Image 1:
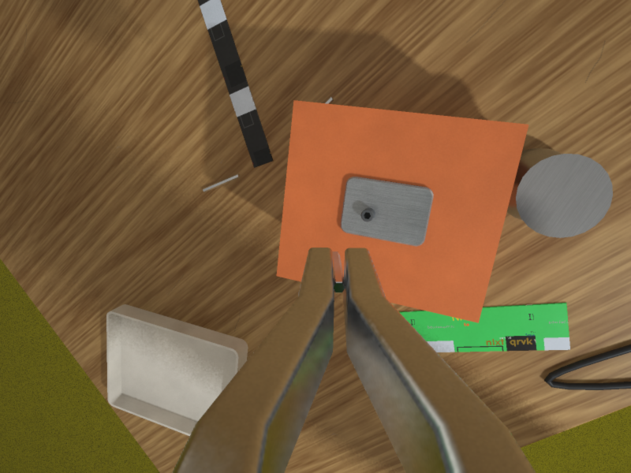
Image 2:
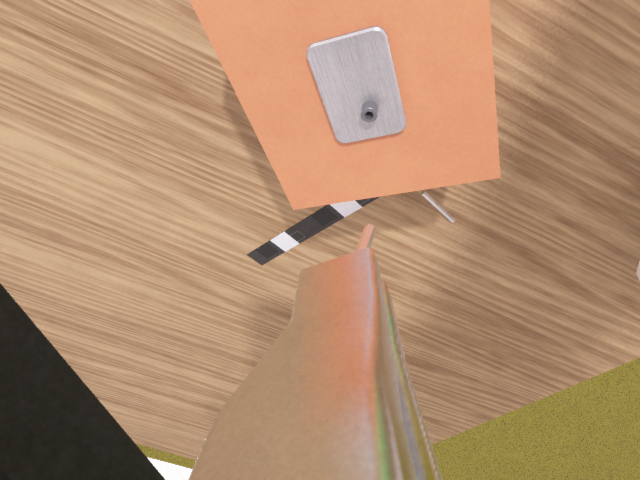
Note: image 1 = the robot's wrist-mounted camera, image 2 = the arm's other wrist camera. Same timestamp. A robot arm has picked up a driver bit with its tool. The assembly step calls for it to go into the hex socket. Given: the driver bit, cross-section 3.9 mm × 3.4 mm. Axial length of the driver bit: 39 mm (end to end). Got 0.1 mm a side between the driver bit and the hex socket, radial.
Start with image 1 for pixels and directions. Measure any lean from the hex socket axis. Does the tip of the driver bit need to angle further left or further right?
Further right
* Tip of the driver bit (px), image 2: (370, 228)
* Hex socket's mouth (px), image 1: (367, 215)
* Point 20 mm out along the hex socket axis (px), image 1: (360, 222)

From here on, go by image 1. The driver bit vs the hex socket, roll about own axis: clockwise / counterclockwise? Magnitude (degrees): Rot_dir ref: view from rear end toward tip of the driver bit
Unclear from this view: probably between 4° counterclockwise and 32° counterclockwise. I'd look again from closer, or from another side.
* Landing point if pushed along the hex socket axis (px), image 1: (365, 223)

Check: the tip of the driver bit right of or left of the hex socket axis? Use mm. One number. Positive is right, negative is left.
-0.7
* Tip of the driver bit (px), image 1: (335, 255)

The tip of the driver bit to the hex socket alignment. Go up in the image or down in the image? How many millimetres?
Up, 4.5 mm

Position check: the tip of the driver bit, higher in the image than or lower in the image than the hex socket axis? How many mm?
Lower, 4.5 mm
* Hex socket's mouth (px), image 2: (369, 115)

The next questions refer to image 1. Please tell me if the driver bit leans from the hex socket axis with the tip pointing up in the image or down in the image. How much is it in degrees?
Down, 2°
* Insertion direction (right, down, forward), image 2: [0.13, -0.73, 0.67]
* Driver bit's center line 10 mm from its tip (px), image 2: (364, 245)
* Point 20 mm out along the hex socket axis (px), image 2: (366, 143)
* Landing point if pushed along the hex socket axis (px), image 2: (379, 113)

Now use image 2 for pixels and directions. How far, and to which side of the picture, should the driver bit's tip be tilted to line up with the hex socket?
9° to the left

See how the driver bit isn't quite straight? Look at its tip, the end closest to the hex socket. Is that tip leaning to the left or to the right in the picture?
Right
